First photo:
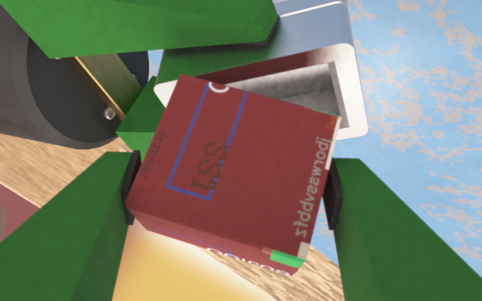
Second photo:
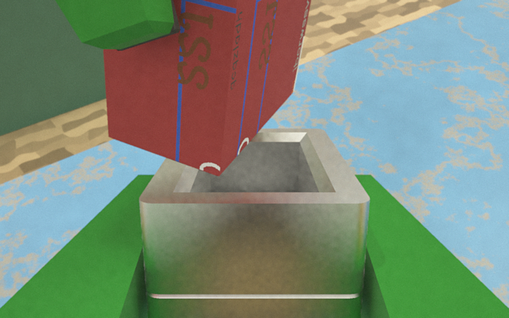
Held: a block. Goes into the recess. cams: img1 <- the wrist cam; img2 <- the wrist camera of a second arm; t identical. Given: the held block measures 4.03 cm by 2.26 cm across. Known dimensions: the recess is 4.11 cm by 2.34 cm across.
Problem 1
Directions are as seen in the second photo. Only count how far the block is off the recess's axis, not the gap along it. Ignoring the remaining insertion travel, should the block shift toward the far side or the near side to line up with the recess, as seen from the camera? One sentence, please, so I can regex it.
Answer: It should shift toward the near side.

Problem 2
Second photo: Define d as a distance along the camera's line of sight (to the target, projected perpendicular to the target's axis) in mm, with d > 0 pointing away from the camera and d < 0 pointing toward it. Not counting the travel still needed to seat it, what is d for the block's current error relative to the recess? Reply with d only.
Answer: 1.4

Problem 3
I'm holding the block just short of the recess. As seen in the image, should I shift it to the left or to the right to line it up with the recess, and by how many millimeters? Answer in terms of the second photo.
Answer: To the right, 8.6 mm

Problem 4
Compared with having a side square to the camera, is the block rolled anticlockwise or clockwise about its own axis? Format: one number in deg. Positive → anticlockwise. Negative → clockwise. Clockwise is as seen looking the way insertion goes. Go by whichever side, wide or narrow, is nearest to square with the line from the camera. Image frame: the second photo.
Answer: -25

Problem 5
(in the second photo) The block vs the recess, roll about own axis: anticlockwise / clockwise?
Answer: clockwise

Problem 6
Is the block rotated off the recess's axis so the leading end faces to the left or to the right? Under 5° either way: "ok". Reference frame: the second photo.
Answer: left

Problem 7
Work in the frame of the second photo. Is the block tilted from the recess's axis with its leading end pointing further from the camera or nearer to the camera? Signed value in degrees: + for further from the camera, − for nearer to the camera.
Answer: 18

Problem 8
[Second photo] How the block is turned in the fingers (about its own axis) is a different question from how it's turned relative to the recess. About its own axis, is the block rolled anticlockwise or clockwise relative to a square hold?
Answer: anticlockwise
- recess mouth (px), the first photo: [264, 111]
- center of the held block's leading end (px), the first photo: [258, 115]
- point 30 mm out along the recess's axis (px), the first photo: [261, 201]
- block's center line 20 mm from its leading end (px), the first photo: [235, 183]
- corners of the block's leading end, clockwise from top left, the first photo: [183, 74], [339, 115], [323, 151], [192, 114]
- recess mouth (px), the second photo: [254, 155]
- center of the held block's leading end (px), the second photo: [213, 113]
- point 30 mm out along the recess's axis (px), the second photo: [254, 9]
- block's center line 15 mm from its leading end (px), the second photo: [219, 45]
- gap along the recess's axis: 9.0 mm
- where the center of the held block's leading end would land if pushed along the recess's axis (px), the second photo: [214, 154]
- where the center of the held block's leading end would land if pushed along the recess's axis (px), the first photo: [259, 90]
